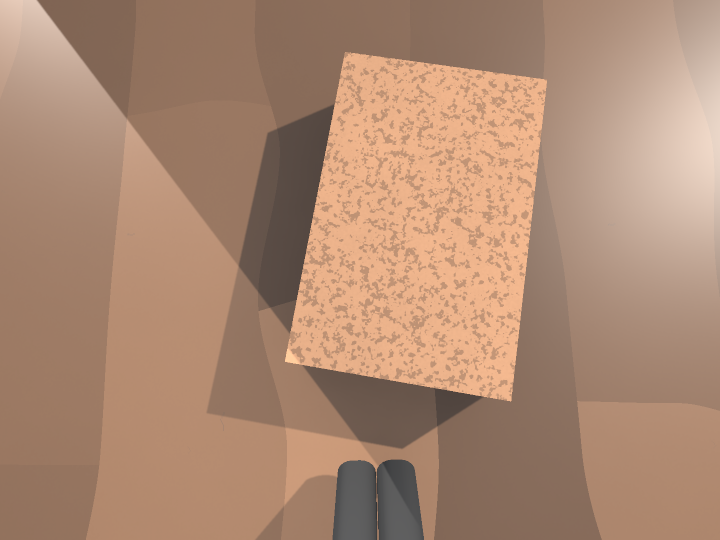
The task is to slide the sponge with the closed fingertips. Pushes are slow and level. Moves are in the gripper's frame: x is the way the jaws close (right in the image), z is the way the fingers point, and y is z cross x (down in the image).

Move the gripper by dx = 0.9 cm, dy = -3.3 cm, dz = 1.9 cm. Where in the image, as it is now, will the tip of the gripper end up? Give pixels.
(401, 339)

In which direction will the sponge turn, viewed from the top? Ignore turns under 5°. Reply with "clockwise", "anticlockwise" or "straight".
straight
